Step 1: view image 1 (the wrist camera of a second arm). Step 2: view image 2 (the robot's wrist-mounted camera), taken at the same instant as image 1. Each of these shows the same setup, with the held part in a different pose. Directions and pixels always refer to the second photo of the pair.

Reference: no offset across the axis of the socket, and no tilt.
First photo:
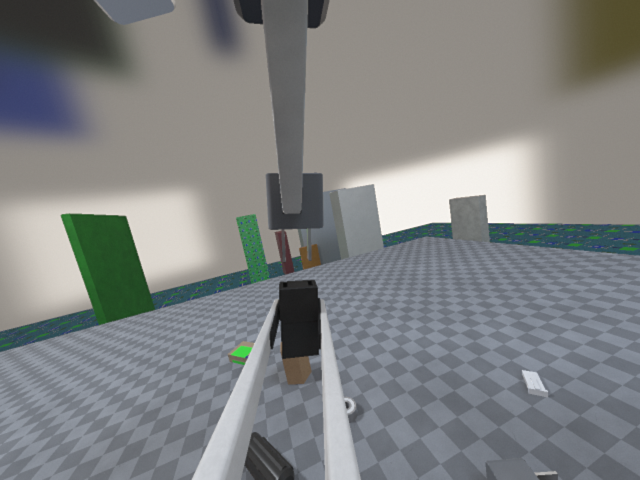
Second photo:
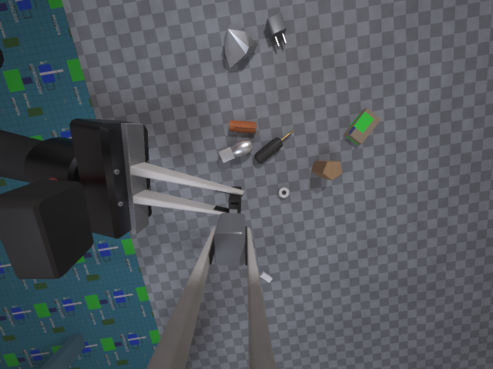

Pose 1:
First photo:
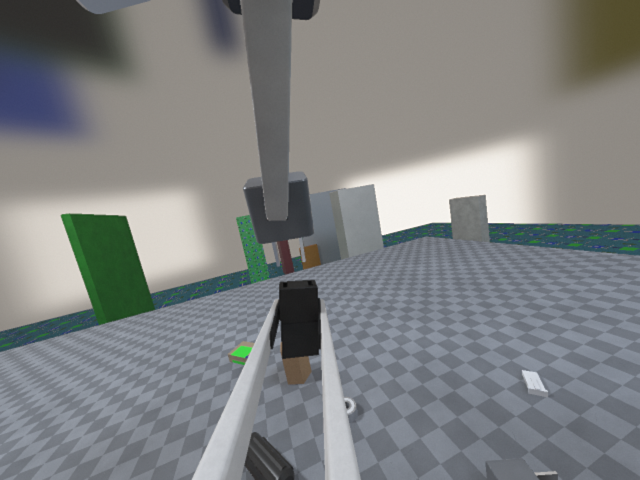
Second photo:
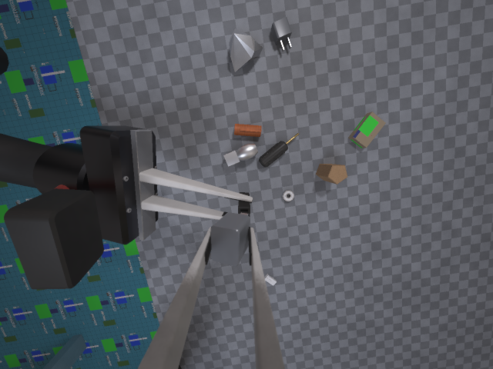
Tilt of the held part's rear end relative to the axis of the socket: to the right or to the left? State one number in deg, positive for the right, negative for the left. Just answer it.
-18
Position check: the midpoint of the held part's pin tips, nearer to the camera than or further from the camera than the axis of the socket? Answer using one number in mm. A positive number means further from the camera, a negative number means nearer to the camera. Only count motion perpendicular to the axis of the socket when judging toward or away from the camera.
-3
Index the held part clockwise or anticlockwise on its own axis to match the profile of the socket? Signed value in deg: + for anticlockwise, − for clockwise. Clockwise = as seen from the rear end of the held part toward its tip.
0
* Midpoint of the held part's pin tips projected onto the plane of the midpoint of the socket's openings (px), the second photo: (244, 213)

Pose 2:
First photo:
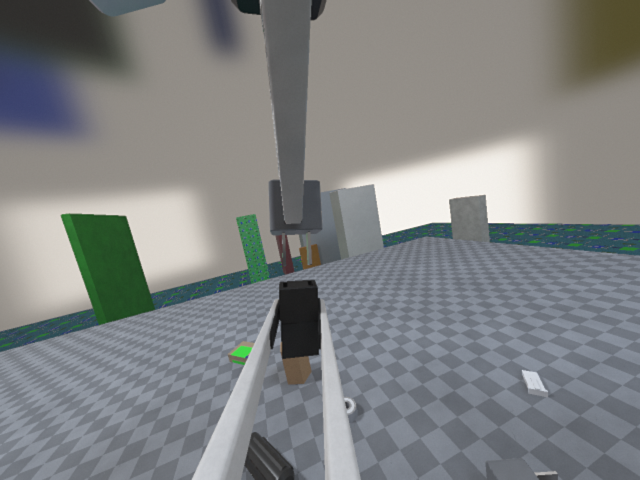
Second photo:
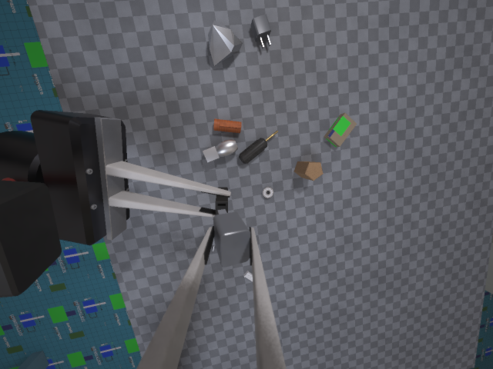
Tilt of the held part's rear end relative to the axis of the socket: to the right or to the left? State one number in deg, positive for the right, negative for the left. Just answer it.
14
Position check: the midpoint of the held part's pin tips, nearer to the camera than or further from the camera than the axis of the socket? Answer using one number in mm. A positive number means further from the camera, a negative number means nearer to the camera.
0
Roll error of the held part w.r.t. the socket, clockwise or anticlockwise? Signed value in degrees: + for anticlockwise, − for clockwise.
2
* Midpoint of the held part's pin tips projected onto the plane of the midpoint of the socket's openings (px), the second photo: (221, 211)
